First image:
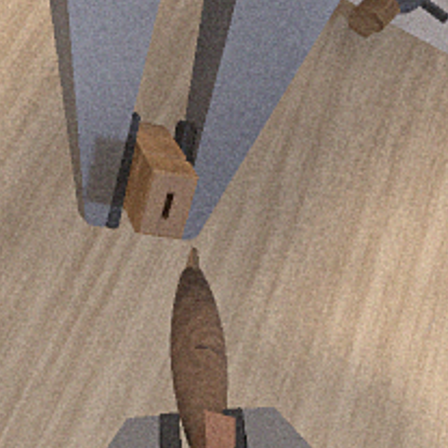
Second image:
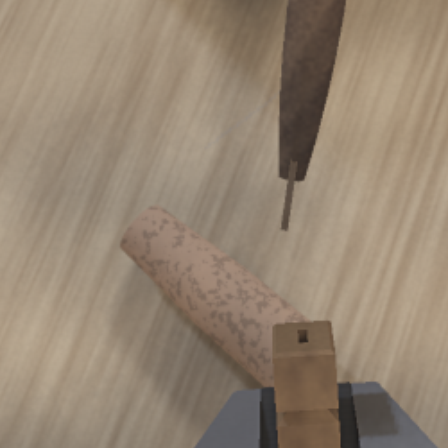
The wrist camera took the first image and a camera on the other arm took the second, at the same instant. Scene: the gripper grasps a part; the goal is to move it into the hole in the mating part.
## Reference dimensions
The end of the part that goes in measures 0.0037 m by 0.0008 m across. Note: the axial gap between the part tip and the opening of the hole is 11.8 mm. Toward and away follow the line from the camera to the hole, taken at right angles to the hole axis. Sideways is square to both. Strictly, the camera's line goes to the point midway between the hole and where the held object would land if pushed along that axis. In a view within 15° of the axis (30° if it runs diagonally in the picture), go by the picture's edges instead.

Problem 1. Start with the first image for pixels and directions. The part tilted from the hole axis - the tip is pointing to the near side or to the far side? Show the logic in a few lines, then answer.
Tip at (190, 260)
30 mm back along its center line: (199, 367)
If it were straight, that would be at (253, 372)
The difference has a component of 28.4 px to the near side
At about 7.82 px/mm, that's 28.4 / 7.82 = 3.6 mm
Its tail end leans asin(3.6 / 30) = 7° that way, so its tip points to the far side
So: far side

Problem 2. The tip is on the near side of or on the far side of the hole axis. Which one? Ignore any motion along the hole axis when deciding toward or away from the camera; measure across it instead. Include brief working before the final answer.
The first image: tip at (190, 260), hole at (167, 205)
The second image: tip at (284, 226), hole at (302, 336)
Let g be the gap along the axis, d the offset away from the first image's camera, and s the offset to the right in the first image
s ≈ -0.8 mm
In the first image it looks 7.6 mm out along the axis: 0.43 g + 0.9 d = 7.6
In the second image it looks 12.0 mm out along the axis: 0.93 g + 0.27 d - 0.24 s = 12.0
Solving: g = 11.9 mm, d = 2.8 mm
So: far side

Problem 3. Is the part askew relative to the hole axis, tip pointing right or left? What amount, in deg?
right, 9°
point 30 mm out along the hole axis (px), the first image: (221, 302)
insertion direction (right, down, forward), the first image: [-0.22, -0.34, 0.91]
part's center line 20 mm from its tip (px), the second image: (310, 46)
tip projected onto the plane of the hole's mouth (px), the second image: (291, 328)
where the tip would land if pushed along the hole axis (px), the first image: (171, 225)

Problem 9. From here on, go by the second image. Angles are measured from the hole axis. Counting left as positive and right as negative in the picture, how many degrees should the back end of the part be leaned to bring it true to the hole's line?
11°
